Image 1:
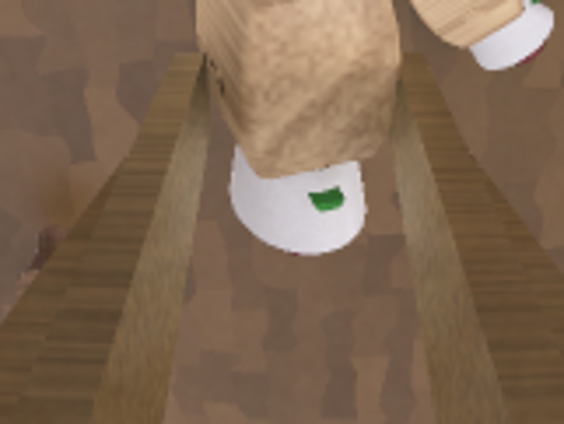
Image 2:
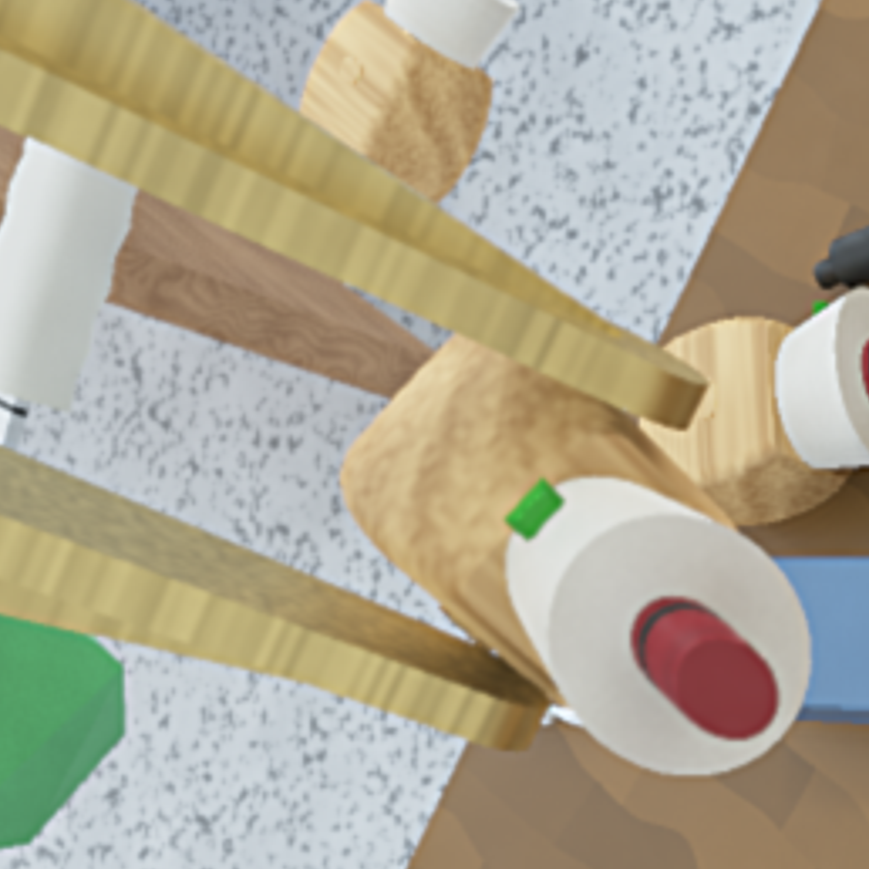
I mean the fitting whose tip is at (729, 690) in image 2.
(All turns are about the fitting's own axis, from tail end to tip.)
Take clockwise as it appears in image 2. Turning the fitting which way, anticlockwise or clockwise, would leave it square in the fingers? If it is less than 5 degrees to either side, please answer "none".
Anticlockwise
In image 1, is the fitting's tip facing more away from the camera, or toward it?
Away
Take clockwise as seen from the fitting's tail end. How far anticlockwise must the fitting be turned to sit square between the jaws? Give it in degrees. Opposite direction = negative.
-20
